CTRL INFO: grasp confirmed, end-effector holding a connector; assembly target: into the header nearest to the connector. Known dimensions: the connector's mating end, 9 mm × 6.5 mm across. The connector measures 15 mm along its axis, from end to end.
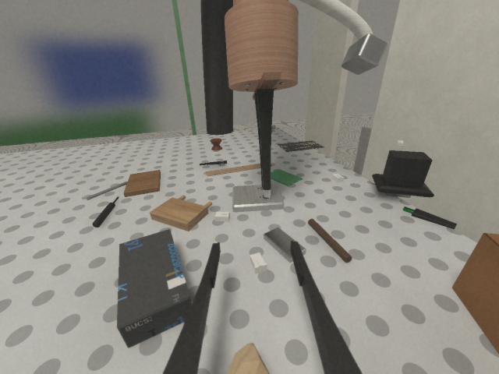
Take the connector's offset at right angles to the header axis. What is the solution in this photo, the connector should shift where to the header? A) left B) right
A
